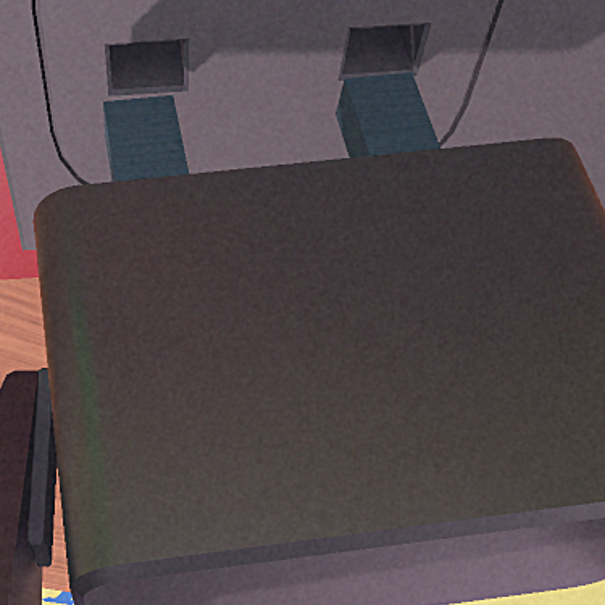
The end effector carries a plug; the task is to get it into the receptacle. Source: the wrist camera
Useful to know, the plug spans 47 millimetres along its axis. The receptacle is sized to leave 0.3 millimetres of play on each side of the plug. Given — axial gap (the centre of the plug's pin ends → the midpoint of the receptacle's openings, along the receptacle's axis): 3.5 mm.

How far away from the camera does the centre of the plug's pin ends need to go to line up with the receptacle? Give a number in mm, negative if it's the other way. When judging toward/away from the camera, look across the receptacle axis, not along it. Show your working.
Tip at (255, 100), receptacle at (265, 60)
Gap along the axis ≈ 3.5 mm
Pushed straight in, it lands at (250, 77)
Its miss has a component of 11.6 px away from the camera
Scale that way ≈ 9.39 px/mm
Offset = 11.6 / 9.39 = 1.2 mm
Final answer: -1.2

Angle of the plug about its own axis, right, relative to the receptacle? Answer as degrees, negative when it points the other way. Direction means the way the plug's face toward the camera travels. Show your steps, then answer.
Across its tip, its midline runs from (103, 115) to (404, 86)
Matched to the receptacle, that would run from (103, 117) to (405, 83)
So it's rolled about 1° right
Final answer: 1

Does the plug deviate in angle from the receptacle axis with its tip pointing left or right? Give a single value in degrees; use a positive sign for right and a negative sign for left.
-2

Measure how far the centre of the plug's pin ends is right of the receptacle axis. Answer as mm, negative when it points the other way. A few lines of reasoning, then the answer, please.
Tip at (255, 100), receptacle at (265, 60)
Gap along the axis ≈ 3.5 mm
Pushed straight in, it lands at (250, 77)
Its miss has a component of 18.4 px left
Scale that way ≈ 10.98 px/mm
Offset = 18.4 / 10.98 = 1.7 mm
Final answer: -1.7

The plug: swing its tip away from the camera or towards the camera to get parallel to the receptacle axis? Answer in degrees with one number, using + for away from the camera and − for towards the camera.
7

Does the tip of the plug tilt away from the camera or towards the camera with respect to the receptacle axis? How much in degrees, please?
7° towards

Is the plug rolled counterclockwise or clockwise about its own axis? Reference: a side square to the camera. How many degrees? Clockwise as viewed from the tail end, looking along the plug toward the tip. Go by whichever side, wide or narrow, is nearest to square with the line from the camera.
18° clockwise

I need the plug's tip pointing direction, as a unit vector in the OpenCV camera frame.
[-0.14, -0.90, 0.42]

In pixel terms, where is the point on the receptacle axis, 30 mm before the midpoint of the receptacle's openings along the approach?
(321, 306)

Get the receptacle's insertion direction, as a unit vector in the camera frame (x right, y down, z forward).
[-0.07, -0.85, 0.52]

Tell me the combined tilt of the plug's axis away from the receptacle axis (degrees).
7
